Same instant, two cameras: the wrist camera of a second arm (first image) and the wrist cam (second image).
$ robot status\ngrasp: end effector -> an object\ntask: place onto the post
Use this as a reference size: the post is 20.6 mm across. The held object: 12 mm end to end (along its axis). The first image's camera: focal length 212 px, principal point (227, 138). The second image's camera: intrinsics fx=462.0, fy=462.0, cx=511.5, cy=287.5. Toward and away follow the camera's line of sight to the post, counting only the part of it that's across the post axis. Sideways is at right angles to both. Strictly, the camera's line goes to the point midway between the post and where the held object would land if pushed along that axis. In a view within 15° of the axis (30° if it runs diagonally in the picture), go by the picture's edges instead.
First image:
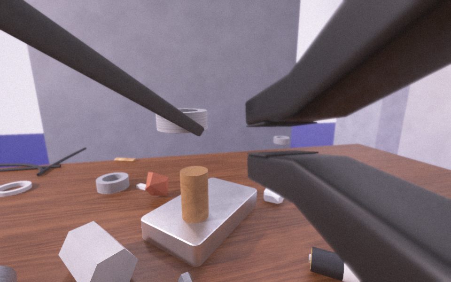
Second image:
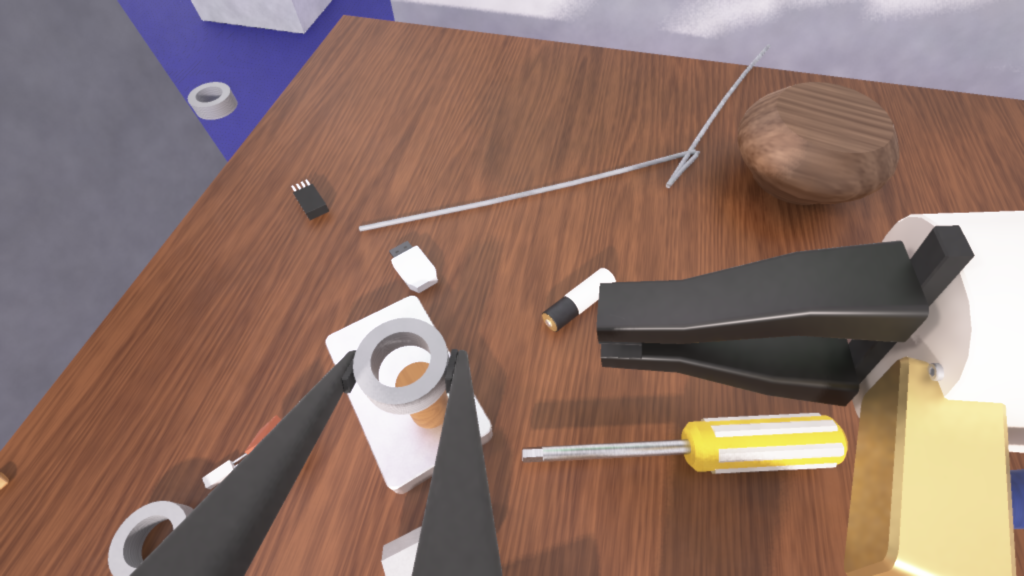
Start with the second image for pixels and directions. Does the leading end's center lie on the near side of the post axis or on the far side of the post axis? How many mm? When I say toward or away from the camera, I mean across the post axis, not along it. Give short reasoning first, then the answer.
The second image: leading end at (407, 371), post at (418, 382)
The first image: leading end at (182, 128), post at (194, 170)
Let g be the gap along the axis, d the offset away from the second image's camera, and s the offset to the right in the second image
s ≈ -1.9 mm
In the second image it looks 5.7 mm out along the axis: 0.4 g + 0.92 d + 0.01 s = 5.7
In the first image it looks 28.7 mm out along the axis: 0.93 g + 0.27 d - 0.24 s = 28.7
Solving: g = 32.7 mm, d = -8.0 mm
=> 8.0 mm to the near side
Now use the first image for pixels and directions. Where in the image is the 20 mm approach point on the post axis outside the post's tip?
(193, 144)
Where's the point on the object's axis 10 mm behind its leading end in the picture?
(182, 113)
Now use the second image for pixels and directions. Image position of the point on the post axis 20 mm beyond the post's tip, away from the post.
(409, 365)
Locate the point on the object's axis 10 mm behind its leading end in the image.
(401, 361)
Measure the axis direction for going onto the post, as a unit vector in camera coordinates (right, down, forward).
[0.00, 0.53, 0.85]
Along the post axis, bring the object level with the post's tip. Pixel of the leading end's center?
(421, 399)
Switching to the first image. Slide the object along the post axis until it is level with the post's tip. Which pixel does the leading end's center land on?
(184, 173)
